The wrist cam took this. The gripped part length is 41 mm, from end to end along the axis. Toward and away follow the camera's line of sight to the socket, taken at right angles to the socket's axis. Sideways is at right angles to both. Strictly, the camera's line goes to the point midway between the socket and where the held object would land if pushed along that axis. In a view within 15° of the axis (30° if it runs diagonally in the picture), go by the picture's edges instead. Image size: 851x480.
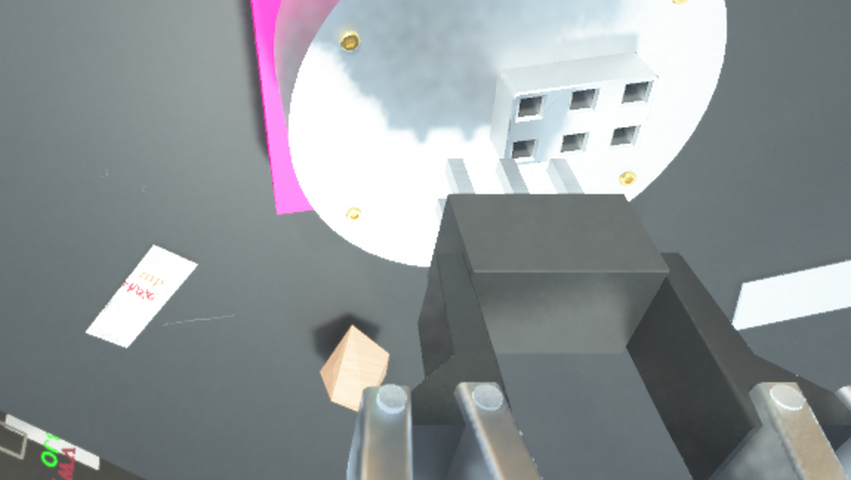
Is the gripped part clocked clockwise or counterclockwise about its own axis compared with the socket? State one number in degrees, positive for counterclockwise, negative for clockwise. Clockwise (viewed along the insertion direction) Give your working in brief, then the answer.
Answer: Across its tip, its midline runs from (440, 184) to (555, 184)
Matched to the socket, that would run from (440, 190) to (557, 179)
So it's rolled about 7° clockwise
Answer: -7
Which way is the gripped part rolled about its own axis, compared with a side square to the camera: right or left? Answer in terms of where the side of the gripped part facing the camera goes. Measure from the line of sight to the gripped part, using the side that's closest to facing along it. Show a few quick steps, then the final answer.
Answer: Across its tip, its midline runs from (440, 184) to (555, 184)
Square to the camera, that would run from (442, 206) to (556, 161)
So it's rolled about 30° right
Answer: right
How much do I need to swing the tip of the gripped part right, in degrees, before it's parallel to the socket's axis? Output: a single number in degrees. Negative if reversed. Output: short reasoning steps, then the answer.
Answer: Tip at (498, 184)
30 mm back along its center line: (535, 274)
If it were straight, that would be at (543, 271)
The difference has a component of 8.4 px left
At about 5.02 px/mm, that's 8.4 / 5.02 = 1.7 mm
Its rear end leans asin(1.7 / 30) = 3° that way, so its tip points right
Answer: -3
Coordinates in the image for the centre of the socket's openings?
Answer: (578, 123)
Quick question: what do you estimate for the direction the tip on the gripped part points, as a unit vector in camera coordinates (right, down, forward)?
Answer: [0.00, -0.69, 0.73]
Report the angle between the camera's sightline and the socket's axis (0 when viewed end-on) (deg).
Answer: 42 degrees
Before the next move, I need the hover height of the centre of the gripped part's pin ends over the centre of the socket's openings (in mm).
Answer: 6.1 mm
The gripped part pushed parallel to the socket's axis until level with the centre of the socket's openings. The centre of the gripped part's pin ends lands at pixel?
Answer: (490, 169)
